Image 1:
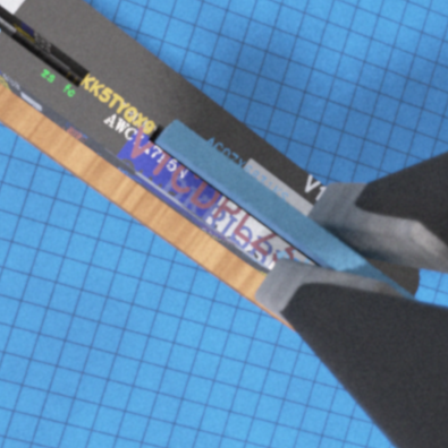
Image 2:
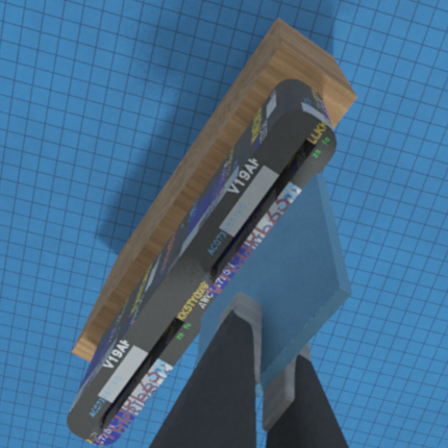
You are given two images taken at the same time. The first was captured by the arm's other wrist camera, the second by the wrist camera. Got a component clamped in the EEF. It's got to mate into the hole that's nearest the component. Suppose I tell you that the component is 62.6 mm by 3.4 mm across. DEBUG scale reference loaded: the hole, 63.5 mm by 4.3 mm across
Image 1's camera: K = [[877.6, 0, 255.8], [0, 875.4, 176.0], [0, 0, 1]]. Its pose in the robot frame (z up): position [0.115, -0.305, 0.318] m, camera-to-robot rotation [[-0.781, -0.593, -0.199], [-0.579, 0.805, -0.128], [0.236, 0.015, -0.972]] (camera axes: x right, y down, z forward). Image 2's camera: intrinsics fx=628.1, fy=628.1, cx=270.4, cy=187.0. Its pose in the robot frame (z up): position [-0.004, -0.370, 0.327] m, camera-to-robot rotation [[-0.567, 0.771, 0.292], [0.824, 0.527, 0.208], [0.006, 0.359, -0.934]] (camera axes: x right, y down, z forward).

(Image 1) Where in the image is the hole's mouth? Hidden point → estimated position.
(268, 217)

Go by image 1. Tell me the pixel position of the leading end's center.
(289, 231)

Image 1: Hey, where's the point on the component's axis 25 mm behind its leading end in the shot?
(313, 245)

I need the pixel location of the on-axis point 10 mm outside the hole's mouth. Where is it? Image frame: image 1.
(280, 220)

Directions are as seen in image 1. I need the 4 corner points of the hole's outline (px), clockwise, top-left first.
(159, 124), (381, 290), (371, 306), (147, 139)

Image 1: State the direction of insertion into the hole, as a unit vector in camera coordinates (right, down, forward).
[-0.24, -0.02, 0.97]

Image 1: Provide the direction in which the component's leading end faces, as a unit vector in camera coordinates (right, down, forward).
[-0.13, -0.03, 0.99]

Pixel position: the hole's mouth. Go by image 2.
(257, 215)

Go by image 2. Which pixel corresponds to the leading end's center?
(259, 250)

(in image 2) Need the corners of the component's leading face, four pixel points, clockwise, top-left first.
(315, 171), (325, 177), (210, 320), (201, 315)

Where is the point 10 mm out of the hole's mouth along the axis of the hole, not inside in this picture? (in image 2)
(256, 227)

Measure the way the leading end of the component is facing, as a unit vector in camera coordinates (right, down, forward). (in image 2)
[-0.03, -0.46, 0.89]

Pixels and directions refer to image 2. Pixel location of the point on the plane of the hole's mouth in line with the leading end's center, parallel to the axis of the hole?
(260, 220)

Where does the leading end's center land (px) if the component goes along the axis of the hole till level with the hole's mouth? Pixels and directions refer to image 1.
(260, 223)

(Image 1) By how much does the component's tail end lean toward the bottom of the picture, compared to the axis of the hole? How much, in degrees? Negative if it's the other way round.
1

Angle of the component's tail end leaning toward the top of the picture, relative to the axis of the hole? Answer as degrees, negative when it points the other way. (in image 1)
-1

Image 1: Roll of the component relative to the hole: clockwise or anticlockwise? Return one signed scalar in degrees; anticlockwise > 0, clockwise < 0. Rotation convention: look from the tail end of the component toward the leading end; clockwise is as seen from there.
0

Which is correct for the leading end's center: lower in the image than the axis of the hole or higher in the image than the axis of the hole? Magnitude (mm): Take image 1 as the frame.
1.2 mm lower

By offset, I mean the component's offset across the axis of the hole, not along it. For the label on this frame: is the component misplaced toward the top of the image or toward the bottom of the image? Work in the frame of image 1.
Bottom

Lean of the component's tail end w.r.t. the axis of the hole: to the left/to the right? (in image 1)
left

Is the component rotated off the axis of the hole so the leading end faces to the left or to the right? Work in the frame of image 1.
right

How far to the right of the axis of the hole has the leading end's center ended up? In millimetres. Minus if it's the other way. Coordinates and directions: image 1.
-1.8

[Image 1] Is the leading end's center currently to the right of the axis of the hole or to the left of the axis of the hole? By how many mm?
1.8 mm left

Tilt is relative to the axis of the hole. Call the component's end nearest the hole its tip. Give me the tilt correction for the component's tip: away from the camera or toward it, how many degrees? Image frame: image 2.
Away from the camera, 6°

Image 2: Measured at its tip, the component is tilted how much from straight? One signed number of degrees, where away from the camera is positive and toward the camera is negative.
-6°

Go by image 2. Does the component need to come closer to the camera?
Yes.
